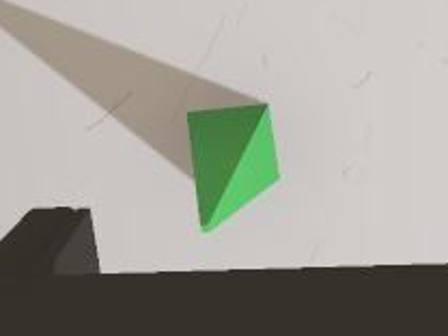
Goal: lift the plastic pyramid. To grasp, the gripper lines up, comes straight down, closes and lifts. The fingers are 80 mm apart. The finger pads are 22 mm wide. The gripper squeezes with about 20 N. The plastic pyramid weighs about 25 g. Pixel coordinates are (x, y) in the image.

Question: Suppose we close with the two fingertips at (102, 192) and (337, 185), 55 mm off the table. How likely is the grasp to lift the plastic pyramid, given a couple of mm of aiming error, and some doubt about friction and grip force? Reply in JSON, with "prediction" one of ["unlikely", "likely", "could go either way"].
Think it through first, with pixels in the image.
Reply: Way in: clear.
The fingers overlap it by 16 mm from their tips.
Width at the pads: 9 mm
Once gripped, the pads press on it about 10° from head-on.
Weight: about 25 g
Center of mass: (227, 164), 0 mm horizontally from the middle of where it's gripped
The pads can hold that.
Answer: {"prediction": "likely"}
